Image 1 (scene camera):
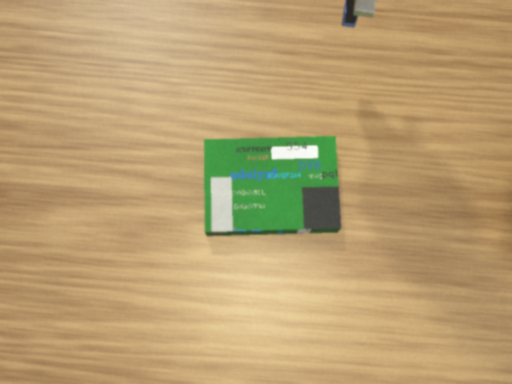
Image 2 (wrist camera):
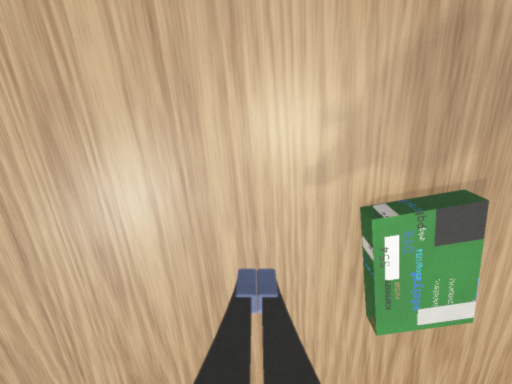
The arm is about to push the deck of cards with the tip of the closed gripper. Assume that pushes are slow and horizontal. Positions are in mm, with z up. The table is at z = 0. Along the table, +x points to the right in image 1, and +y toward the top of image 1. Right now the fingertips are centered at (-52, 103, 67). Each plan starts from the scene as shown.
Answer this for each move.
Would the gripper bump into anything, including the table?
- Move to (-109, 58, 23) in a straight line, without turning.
No
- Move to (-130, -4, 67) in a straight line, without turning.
No
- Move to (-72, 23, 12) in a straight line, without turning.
Yes
